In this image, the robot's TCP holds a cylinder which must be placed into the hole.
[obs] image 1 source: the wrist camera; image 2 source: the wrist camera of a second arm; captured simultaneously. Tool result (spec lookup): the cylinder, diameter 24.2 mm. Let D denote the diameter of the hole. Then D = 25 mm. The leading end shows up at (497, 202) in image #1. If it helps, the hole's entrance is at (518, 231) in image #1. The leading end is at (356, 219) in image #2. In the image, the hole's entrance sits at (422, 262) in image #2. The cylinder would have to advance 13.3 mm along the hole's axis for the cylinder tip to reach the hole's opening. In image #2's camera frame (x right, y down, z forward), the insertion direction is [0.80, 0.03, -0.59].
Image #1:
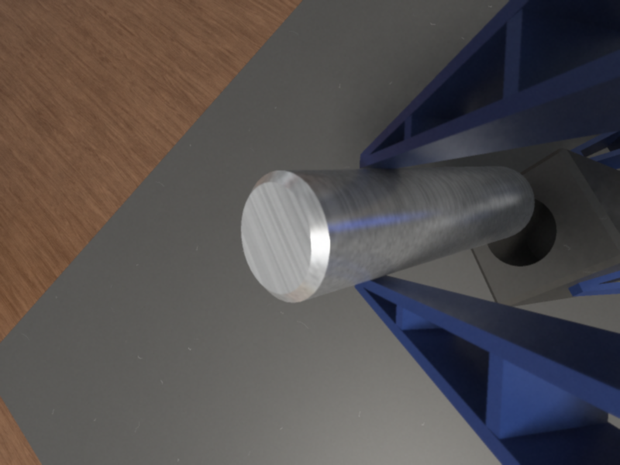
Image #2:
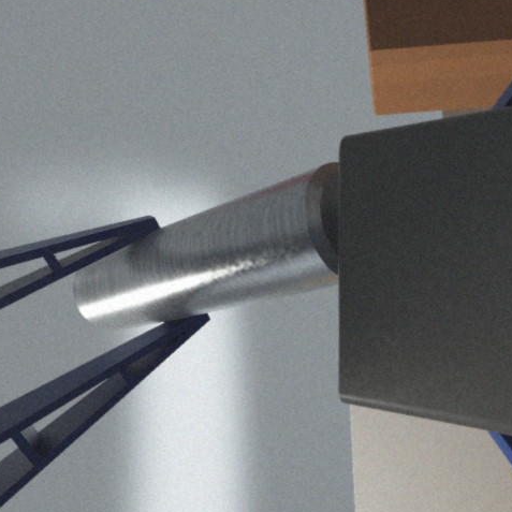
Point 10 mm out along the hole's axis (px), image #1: (504, 230)
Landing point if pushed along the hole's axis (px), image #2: (411, 216)
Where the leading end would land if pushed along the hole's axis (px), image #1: (516, 205)
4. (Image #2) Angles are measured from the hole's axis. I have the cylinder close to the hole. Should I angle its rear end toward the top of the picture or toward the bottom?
Top
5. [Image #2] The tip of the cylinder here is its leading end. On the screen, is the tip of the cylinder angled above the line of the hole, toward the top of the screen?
Yes
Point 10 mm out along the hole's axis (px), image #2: (380, 263)
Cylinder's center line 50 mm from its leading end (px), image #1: (415, 215)
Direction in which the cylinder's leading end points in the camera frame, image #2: [0.79, -0.15, -0.59]
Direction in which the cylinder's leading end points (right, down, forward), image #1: [0.73, -0.12, 0.68]
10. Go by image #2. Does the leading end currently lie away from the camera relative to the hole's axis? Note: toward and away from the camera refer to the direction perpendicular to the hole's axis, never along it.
No
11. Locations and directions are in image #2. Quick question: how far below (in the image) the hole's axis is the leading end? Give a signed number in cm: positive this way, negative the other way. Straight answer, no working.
-0.9
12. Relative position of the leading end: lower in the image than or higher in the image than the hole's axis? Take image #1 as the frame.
Higher
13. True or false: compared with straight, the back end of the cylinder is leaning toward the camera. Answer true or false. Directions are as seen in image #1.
true
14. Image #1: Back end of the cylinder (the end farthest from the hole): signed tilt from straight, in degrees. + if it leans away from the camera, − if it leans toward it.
-6°
